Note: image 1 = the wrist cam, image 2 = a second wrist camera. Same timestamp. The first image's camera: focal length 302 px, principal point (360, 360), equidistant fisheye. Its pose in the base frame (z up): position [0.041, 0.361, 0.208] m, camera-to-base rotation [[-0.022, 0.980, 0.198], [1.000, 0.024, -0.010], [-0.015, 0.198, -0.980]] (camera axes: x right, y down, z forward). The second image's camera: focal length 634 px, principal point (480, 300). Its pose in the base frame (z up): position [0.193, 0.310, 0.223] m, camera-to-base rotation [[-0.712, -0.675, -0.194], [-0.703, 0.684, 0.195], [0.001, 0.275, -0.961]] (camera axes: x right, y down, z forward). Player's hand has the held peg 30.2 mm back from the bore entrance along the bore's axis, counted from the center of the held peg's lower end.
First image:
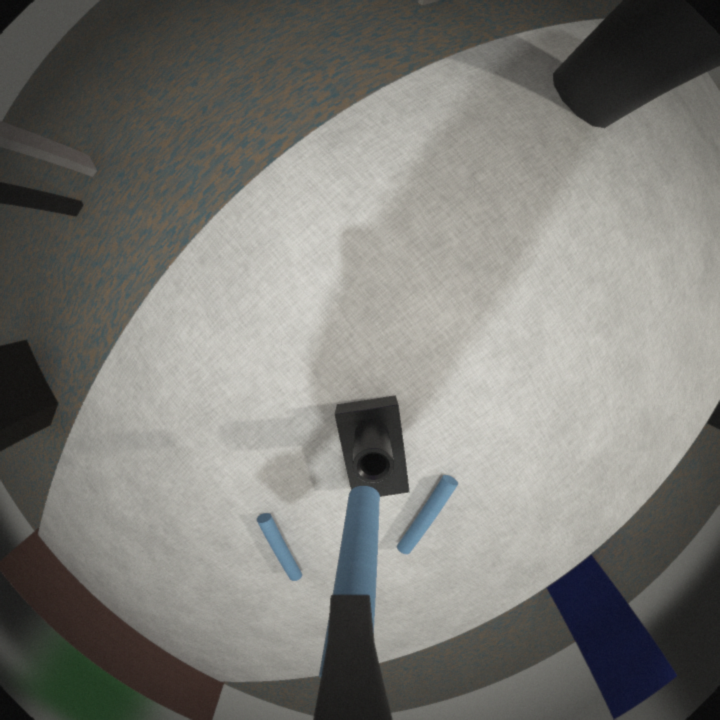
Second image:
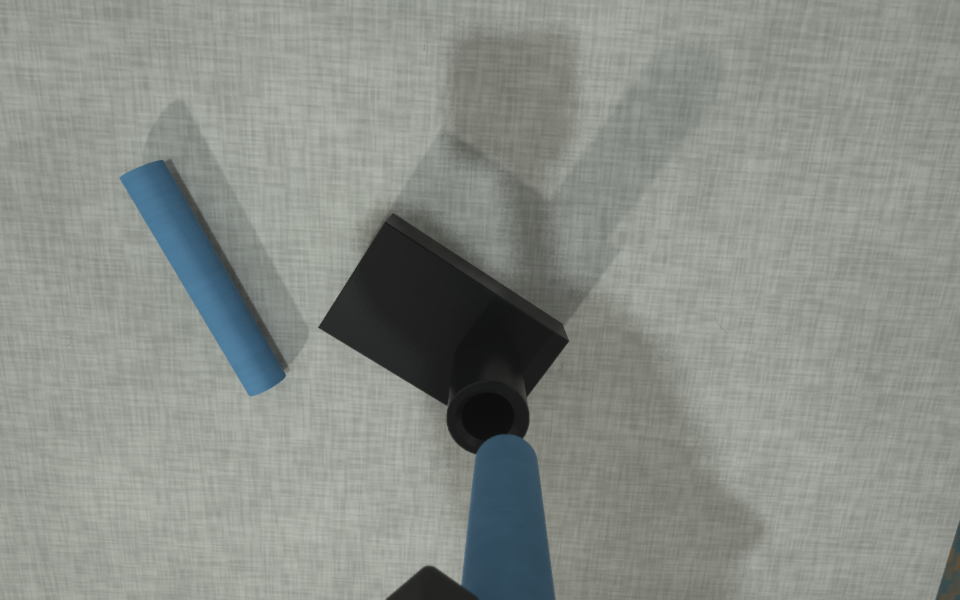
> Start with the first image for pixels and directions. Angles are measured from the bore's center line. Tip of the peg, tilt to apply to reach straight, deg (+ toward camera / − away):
-6°
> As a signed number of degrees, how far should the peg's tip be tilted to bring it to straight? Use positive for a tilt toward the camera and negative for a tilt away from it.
-6°
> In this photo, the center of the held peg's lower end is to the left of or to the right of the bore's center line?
Left
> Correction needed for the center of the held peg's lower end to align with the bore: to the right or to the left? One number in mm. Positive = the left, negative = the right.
-5.2
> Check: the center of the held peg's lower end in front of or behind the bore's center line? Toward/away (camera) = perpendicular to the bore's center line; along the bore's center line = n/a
In front
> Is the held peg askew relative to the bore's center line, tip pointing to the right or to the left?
Right
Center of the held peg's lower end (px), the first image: (364, 497)
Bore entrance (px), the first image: (373, 466)
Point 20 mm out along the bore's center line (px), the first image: (374, 486)
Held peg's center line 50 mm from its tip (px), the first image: (355, 585)
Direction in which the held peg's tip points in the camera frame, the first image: [0.07, -0.30, 0.95]
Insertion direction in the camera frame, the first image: [0.02, -0.20, 0.98]
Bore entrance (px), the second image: (488, 419)
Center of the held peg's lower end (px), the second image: (506, 464)
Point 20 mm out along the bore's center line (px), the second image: (489, 455)
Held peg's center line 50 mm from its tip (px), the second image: (507, 592)
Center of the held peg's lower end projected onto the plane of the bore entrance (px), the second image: (501, 408)
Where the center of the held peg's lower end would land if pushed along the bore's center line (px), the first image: (364, 465)
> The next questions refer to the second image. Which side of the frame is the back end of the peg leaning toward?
Left
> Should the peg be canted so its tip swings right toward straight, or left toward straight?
Left
